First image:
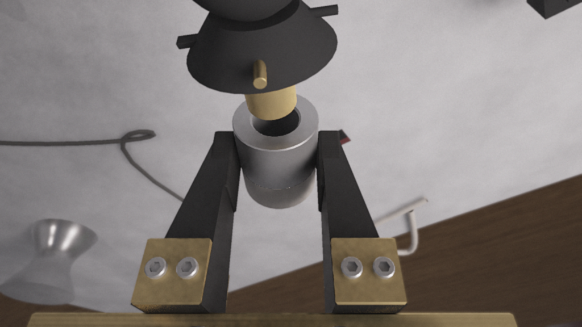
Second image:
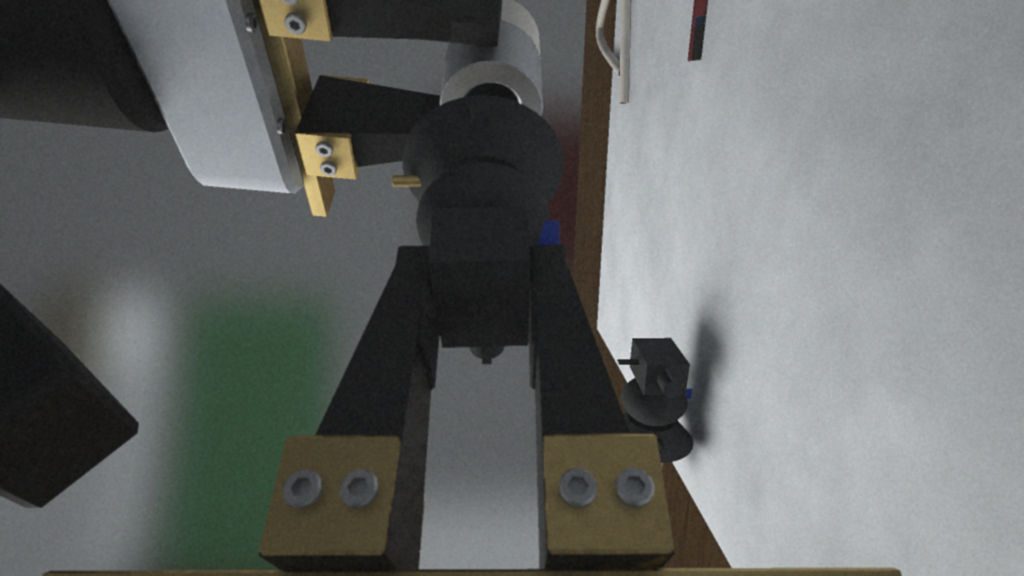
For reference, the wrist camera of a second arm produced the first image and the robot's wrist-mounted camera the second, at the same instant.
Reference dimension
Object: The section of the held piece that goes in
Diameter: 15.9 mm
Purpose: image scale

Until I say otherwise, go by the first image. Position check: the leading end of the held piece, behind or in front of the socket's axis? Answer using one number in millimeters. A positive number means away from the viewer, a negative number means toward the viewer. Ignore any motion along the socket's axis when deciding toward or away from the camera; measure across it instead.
-2.0

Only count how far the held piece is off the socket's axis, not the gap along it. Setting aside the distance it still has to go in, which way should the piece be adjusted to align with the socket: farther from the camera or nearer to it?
Farther

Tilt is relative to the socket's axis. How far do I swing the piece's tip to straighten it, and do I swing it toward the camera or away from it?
2°, away from the camera

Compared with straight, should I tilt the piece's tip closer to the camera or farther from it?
Farther from the camera.

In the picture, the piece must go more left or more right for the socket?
More right

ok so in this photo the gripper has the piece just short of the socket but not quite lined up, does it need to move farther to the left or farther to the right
farther to the right
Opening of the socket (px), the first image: (275, 117)
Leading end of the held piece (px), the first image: (272, 103)
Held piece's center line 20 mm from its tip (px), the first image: (261, 47)
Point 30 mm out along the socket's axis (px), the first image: (269, 38)
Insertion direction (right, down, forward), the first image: [0.02, 0.62, 0.78]
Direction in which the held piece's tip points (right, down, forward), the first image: [0.11, 0.63, 0.77]
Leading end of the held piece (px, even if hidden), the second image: (483, 124)
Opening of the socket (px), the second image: (491, 108)
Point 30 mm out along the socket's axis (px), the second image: (489, 179)
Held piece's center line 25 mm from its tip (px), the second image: (483, 179)
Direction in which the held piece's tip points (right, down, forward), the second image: [-0.03, -0.74, 0.67]
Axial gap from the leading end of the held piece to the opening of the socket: 8.1 mm
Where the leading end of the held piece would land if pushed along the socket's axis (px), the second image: (484, 106)
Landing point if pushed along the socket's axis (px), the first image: (273, 122)

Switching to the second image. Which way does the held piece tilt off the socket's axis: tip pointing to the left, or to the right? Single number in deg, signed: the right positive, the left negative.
-1
